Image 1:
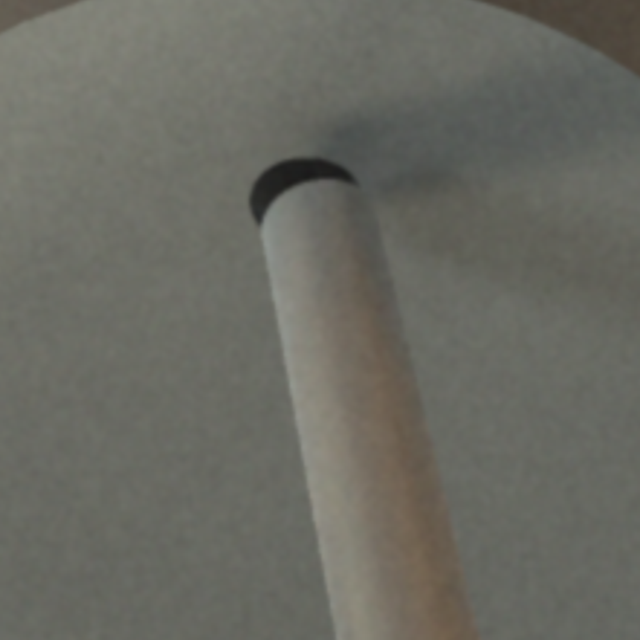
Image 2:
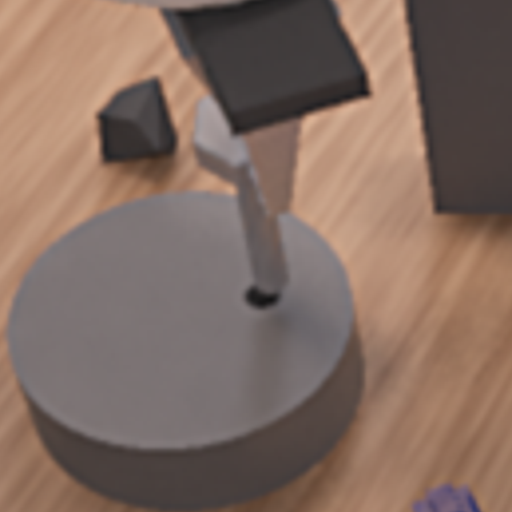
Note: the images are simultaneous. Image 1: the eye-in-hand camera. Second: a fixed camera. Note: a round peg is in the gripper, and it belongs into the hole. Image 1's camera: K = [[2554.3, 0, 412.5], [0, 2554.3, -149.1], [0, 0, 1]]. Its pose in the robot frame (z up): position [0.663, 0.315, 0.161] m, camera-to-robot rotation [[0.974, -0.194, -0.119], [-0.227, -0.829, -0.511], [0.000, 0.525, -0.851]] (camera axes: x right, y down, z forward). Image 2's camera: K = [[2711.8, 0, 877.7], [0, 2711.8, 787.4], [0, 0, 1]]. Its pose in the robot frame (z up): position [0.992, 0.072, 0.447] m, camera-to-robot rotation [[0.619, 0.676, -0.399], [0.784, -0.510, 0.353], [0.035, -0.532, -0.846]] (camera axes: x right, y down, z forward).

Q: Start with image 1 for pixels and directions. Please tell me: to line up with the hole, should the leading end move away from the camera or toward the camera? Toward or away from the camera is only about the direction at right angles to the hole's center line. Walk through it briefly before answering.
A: Image 1: leading end at (317, 214), hole at (307, 202)
Image 2: leading end at (272, 281), hole at (262, 295)
Let g be the gap along the axis, d the offset away from image 1's camera, and s the offset to the right in image 1
s ≈ 0.7 mm
In image 1 it looks 0.7 mm out along the axis: 0.64 g + 0.77 d = 0.7
In image 2 it looks 2.4 mm across the axis (right is positive): -1.0 d + 0.09 s = 2.4
Solving: g = 3.9 mm, d = -2.3 mm
=> Away
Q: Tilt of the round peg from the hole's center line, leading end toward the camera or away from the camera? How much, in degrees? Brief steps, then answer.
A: If it were straight, the round peg would be seen about 40° from end-on
It's seen about 41° from end-on
Its tail end leans 41 - 40 = 1° away from the camera, so its leading end points toward the camera
=> Toward, 1°
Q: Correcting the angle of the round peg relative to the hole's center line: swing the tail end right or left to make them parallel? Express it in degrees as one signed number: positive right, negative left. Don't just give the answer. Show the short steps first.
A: Leading end at (317, 214)
30 mm back along its center line: (399, 596)
If it were straight, that would be at (298, 597)
The difference has a component of 100.8 px right
At about 19.7 px/mm, that's 100.8 / 19.7 = 5.1 mm
Its tail end leans asin(5.1 / 30) = 10° that way, so its leading end points left
=> -10
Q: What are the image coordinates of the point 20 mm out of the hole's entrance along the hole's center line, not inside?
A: (294, 433)
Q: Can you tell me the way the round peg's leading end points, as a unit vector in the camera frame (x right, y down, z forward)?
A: [-0.17, -0.53, 0.83]
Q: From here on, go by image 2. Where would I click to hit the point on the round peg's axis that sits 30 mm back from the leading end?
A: (254, 192)
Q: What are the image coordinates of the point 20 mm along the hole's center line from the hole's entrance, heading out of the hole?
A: (246, 224)
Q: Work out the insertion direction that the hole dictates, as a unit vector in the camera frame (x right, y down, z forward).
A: [-0.03, 0.53, 0.85]
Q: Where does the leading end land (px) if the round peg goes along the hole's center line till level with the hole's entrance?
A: (275, 294)
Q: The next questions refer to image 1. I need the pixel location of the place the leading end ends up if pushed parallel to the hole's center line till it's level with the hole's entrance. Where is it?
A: (319, 173)
